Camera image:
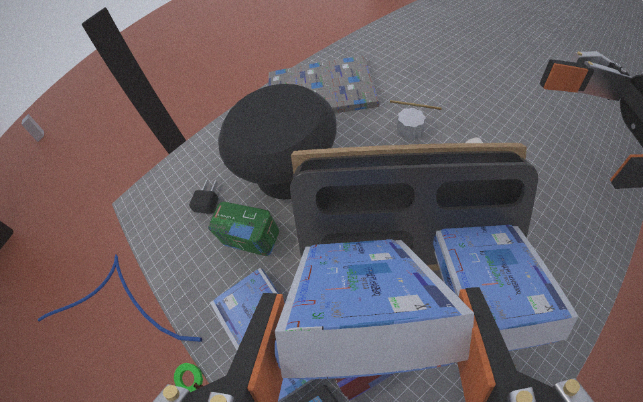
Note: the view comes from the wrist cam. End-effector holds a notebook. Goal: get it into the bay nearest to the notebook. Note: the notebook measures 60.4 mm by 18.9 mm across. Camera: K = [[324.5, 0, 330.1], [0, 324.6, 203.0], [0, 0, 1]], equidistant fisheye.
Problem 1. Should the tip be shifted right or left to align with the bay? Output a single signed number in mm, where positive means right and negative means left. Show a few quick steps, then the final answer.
Tip at (353, 256), bay at (367, 244)
Gap along the axis ≈ 15.9 mm
Pushed straight in, it lands at (354, 242)
Its miss has a component of 13.1 px left
Scale that way ≈ 1.51 px/mm
Offset = 13.1 / 1.51 = 8.7 mm
So: 8.7
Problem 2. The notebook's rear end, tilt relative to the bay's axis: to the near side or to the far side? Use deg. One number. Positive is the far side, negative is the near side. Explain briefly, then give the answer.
If it were straight, the notebook would be seen about 36° from end-on
It's seen about 15° from end-on
Its rear end leans 36 - 15 = 21° to the near side, so its tip points to the far side
So: -21
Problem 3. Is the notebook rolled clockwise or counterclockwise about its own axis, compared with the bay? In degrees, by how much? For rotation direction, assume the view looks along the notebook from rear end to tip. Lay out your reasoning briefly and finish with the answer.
Across its tip, its midline runs from (305, 260) to (401, 253)
Matched to the bay, that would run from (305, 260) to (401, 252)
So it's rolled about 0°
So: 0 deg
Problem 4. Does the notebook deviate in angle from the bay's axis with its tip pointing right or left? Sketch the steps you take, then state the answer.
Tip at (353, 256)
50 mm back along its center line: (360, 283)
If it were straight, that would be at (350, 315)
The difference has a component of 9.2 px right
At about 2.07 px/mm, that's 9.2 / 2.07 = 4.4 mm
Its rear end leans asin(4.4 / 50) = 5° that way, so its tip points left
So: Left
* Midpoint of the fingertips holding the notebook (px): (371, 316)
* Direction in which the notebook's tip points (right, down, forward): [0.01, -0.09, 1.00]
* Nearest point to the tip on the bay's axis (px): (367, 259)
